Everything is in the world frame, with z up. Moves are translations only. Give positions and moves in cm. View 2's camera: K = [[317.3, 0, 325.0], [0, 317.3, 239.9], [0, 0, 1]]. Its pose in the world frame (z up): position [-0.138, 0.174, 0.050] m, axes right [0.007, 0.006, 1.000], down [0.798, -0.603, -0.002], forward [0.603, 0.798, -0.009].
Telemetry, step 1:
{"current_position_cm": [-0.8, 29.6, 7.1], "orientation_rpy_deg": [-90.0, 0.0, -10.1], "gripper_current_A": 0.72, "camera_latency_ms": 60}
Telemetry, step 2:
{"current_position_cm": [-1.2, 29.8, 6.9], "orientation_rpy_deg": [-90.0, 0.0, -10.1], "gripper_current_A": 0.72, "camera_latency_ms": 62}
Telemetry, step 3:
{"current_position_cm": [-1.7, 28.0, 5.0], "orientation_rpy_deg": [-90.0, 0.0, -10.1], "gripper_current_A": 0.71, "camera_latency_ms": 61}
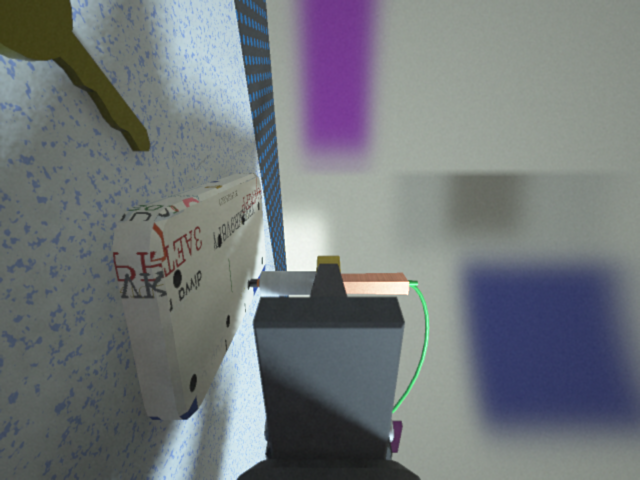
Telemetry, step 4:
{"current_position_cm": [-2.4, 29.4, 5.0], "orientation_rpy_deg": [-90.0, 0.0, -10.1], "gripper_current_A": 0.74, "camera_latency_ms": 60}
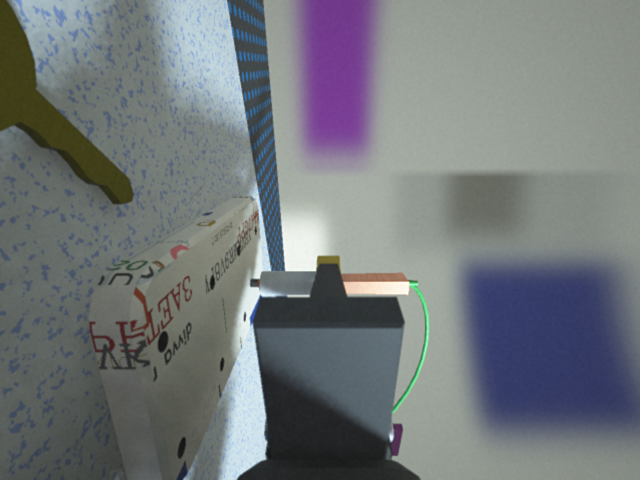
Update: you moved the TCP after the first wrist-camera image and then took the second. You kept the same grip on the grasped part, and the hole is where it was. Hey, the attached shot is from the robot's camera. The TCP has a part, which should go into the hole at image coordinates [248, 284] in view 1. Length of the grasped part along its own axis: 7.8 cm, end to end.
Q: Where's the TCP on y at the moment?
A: 29.4

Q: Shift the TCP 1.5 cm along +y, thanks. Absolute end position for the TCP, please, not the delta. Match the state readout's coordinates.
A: [-2.4, 30.9, 5.0]

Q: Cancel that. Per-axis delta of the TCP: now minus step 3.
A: [-0.7, 1.4, 0.0]
